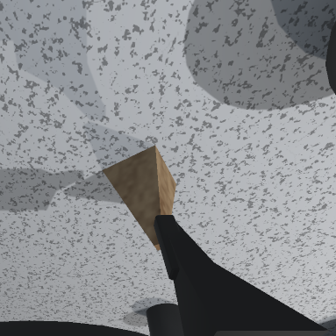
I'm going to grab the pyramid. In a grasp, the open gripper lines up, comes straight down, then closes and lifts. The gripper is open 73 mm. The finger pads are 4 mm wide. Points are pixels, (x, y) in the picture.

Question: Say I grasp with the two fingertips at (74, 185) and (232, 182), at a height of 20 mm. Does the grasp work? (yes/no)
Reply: no
